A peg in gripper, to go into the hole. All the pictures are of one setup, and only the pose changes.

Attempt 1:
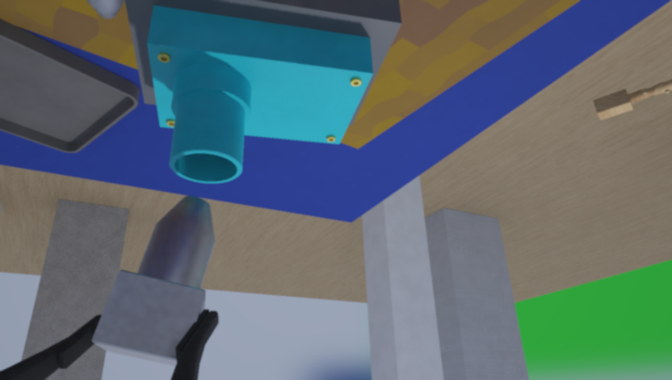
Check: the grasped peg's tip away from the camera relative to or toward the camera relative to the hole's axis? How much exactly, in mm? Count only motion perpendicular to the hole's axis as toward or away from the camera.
Away, 5 mm
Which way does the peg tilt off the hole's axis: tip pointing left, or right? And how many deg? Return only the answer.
Right, 12°
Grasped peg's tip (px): (196, 202)

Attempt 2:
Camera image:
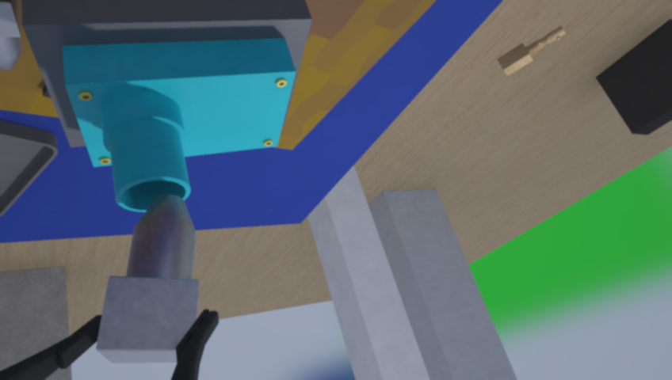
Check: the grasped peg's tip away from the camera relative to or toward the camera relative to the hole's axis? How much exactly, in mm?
Toward, 2 mm
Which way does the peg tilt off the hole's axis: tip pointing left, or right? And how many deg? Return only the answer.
Right, 15°
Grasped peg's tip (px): (169, 200)
